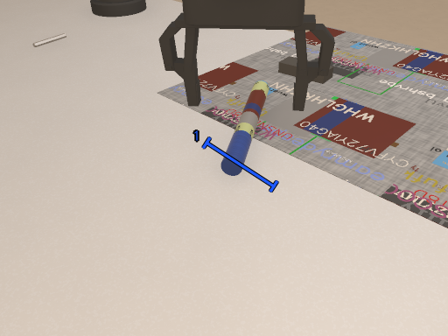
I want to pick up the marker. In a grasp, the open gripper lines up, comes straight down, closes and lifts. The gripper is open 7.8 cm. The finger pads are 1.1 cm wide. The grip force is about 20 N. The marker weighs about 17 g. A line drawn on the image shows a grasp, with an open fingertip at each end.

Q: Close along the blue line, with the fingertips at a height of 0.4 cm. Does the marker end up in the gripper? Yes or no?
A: Yes
